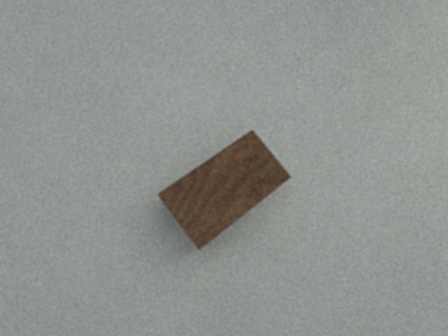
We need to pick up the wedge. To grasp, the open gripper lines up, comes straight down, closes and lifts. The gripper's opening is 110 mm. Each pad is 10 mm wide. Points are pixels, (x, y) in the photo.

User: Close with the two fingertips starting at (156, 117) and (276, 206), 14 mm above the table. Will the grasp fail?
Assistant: No
